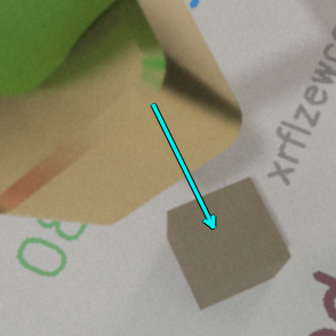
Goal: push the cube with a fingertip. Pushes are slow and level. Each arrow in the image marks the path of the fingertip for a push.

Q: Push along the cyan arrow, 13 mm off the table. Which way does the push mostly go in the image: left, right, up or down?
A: down

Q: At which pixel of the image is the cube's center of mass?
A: (223, 246)

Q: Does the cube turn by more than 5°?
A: No.
